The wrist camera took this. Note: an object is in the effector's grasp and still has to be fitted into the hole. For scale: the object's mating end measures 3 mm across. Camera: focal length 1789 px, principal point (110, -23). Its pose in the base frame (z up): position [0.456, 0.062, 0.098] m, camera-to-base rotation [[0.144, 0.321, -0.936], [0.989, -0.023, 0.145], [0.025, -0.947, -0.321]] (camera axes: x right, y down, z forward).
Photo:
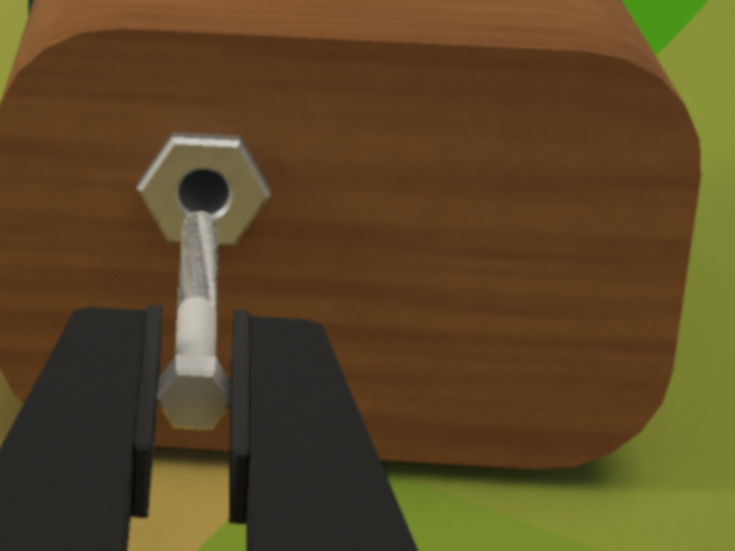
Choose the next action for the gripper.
Move the object 2.1 mm to the far side. Then guide it straight in.

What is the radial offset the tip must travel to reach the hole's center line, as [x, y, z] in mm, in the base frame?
[0.0, 0.2, -2.1]

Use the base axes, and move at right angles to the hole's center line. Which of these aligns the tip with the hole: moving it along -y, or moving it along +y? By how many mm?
0.2 mm +y

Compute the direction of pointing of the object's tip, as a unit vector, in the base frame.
[-0.98, 0.21, 0.00]

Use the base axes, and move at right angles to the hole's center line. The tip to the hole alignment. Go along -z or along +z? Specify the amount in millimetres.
2.1 mm -z

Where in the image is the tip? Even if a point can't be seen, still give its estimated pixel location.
(199, 226)

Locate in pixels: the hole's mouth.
(203, 194)

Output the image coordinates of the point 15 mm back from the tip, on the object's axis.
(196, 317)

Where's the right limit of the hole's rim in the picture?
(229, 195)

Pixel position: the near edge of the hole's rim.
(204, 171)

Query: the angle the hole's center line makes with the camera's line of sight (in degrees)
26

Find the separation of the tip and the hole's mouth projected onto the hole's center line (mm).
10.7

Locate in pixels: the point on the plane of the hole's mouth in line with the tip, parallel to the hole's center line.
(202, 172)

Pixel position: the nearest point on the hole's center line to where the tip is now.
(201, 250)

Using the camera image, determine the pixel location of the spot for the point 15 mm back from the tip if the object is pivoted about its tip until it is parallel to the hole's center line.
(195, 317)
